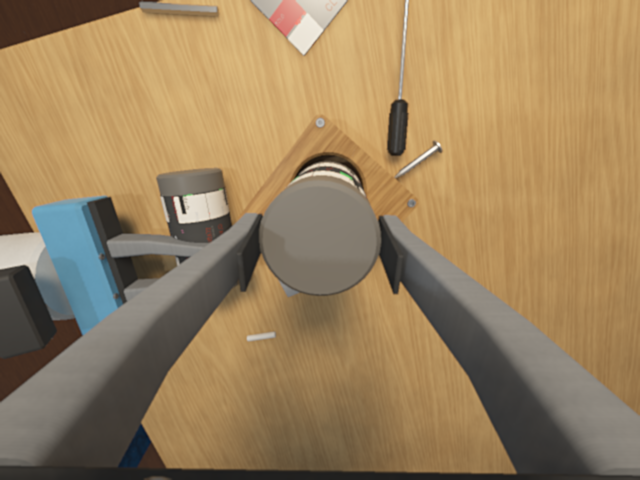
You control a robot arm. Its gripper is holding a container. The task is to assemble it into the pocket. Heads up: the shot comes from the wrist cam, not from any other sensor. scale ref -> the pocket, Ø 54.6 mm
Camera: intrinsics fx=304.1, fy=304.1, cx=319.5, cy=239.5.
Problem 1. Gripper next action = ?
Swing the container's tail end 3° to the right, pivoting on its leading end. Shift the container 1.9 mm toward the top of the picture. Then push it straight in.

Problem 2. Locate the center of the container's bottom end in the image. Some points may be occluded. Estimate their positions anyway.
(327, 197)

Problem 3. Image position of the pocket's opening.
(327, 192)

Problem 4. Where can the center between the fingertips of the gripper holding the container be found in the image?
(320, 230)

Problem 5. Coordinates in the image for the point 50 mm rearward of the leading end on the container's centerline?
(324, 213)

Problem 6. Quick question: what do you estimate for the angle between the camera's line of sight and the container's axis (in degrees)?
11°

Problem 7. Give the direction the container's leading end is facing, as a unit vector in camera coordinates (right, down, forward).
[0.06, -0.32, 0.95]

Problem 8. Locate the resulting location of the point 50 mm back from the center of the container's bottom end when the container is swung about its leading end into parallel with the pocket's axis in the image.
(329, 212)

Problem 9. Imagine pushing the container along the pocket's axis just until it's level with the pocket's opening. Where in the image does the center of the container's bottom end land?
(327, 194)
